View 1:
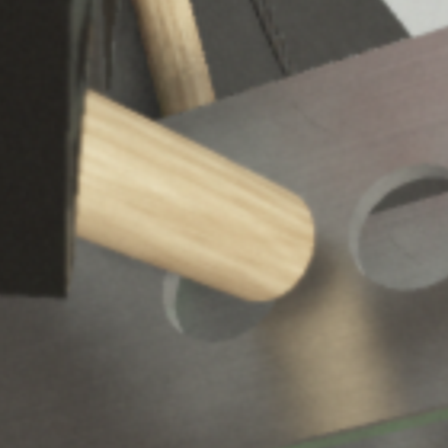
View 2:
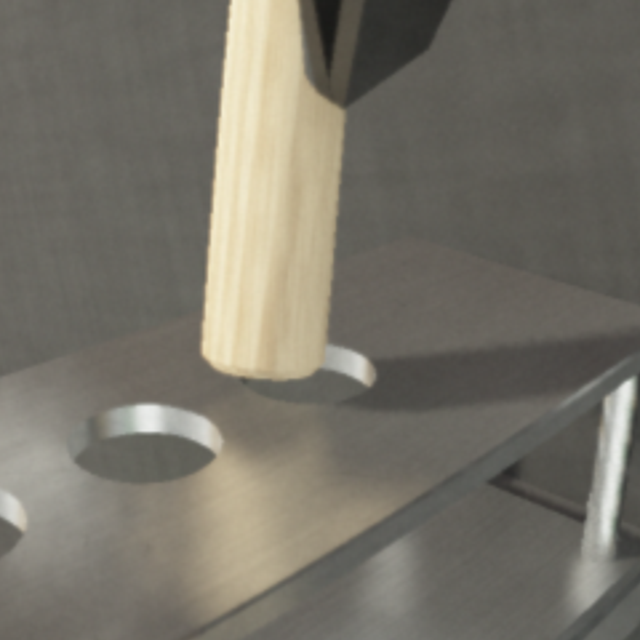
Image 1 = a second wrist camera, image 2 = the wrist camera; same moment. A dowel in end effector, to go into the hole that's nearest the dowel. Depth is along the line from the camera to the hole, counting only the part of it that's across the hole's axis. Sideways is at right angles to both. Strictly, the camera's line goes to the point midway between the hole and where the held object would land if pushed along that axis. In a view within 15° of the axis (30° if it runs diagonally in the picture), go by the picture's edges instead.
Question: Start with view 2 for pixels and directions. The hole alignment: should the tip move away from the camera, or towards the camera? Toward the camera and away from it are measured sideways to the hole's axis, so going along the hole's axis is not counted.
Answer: away

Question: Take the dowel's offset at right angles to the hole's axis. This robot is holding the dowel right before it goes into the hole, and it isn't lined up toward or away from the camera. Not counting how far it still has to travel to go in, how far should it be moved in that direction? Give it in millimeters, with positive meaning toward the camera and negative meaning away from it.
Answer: -6 mm

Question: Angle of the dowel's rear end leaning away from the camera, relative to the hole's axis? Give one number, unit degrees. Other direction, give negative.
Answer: 14

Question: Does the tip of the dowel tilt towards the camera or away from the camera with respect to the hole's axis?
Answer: towards
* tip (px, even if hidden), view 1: [270, 246]
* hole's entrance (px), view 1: [222, 279]
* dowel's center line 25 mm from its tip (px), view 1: [127, 183]
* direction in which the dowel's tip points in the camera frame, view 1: [0.62, 0.22, 0.75]
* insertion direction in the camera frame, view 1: [0.44, 0.40, 0.80]
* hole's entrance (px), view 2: [307, 371]
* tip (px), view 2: [262, 367]
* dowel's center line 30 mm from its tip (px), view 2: [285, 88]
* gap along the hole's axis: 3 mm
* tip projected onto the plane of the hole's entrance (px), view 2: [262, 394]
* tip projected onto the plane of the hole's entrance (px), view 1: [281, 259]
